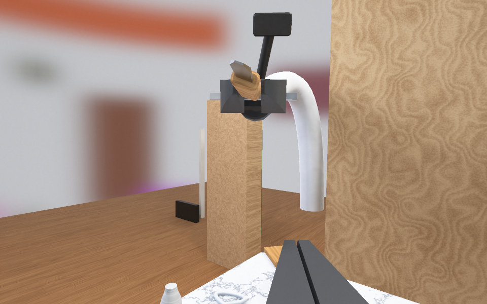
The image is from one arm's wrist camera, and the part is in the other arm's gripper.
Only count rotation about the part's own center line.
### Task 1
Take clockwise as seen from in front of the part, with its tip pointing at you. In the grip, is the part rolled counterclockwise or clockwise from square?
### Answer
clockwise
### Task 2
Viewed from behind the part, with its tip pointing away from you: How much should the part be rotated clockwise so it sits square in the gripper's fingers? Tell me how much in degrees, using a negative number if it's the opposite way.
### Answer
19
